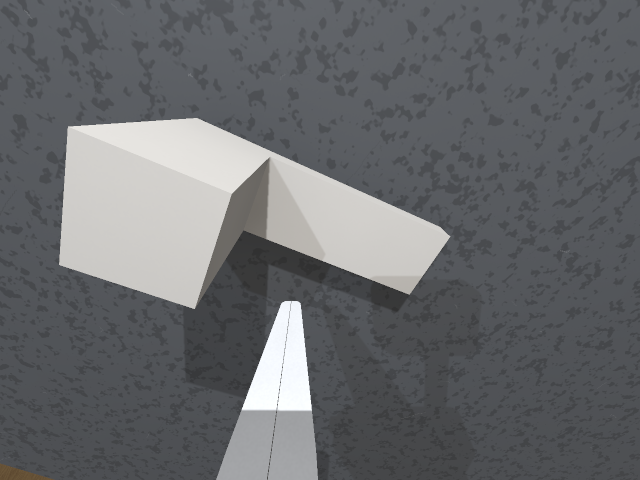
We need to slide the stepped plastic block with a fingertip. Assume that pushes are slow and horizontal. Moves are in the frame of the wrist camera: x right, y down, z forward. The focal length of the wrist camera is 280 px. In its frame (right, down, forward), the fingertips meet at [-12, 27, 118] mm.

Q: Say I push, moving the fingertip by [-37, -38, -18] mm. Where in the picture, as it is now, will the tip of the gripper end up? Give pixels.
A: [182, 208]

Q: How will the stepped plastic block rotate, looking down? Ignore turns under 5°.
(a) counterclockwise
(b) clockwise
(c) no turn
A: b

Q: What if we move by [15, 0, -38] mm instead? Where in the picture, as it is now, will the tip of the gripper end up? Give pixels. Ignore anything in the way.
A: [331, 334]
